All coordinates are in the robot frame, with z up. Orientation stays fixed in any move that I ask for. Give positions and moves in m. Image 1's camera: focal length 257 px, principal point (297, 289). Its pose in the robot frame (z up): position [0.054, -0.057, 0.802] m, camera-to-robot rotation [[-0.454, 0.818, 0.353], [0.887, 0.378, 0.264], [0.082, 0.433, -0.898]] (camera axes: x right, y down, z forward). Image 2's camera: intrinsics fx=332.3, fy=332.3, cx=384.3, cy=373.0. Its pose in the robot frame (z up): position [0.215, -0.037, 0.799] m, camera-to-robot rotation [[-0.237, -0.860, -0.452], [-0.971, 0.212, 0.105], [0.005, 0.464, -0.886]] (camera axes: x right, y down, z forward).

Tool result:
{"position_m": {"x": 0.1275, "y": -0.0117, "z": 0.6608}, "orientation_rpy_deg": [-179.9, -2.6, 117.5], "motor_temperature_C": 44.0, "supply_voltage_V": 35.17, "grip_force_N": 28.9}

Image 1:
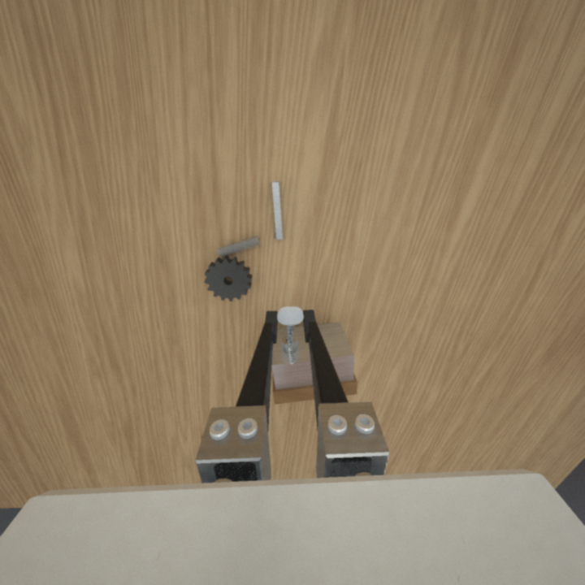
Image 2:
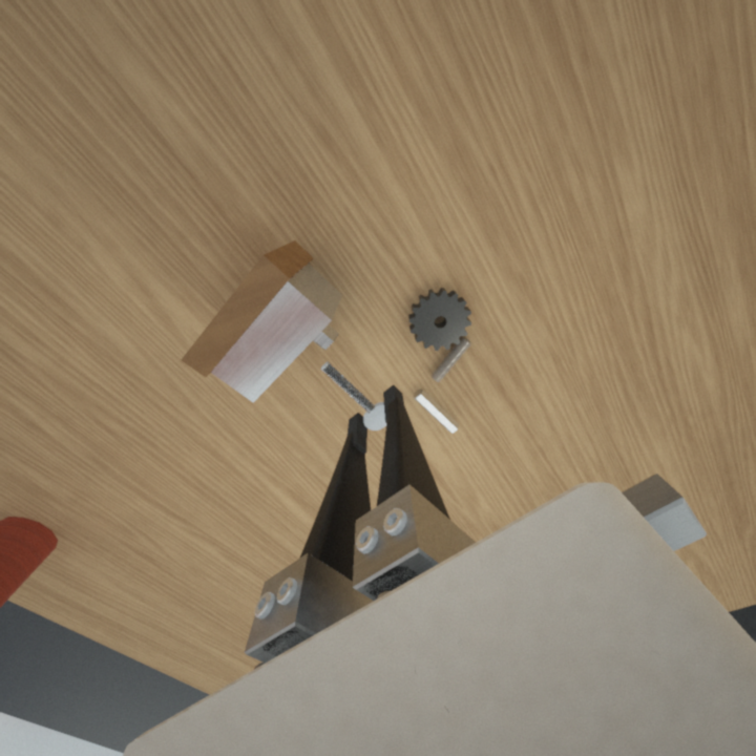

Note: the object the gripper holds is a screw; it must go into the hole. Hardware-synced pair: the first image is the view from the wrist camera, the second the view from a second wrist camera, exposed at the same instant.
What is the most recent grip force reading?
28.9 N
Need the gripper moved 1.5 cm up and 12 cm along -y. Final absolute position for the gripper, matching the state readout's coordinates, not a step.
{"x": 0.1275, "y": -0.1317, "z": 0.6758}
